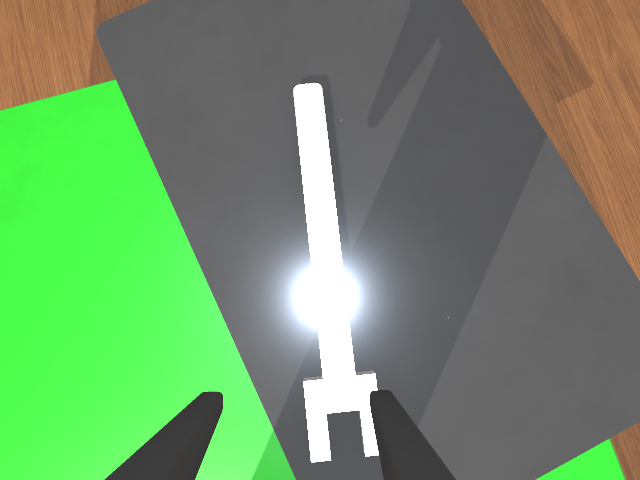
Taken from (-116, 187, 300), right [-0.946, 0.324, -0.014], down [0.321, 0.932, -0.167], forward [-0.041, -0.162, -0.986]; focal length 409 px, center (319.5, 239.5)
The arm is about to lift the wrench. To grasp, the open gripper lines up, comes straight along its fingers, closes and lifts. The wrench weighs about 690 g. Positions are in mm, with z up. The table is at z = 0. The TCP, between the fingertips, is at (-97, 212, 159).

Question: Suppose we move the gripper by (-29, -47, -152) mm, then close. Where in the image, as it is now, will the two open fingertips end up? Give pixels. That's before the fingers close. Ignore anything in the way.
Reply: (295, 274) and (362, 273)

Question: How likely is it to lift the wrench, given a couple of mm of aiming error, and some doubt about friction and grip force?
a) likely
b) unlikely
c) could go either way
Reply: a

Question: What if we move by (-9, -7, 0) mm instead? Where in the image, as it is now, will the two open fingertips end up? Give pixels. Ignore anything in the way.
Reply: (244, 371) and (390, 370)

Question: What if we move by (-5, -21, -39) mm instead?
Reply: (242, 329) and (354, 328)

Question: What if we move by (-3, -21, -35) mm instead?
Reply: (236, 330) and (351, 329)

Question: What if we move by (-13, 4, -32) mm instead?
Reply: (276, 383) and (395, 382)

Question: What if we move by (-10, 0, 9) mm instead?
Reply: (246, 397) and (403, 395)

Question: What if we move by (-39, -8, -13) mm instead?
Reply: (326, 335) and (459, 334)

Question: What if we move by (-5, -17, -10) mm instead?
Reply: (230, 342) and (364, 340)
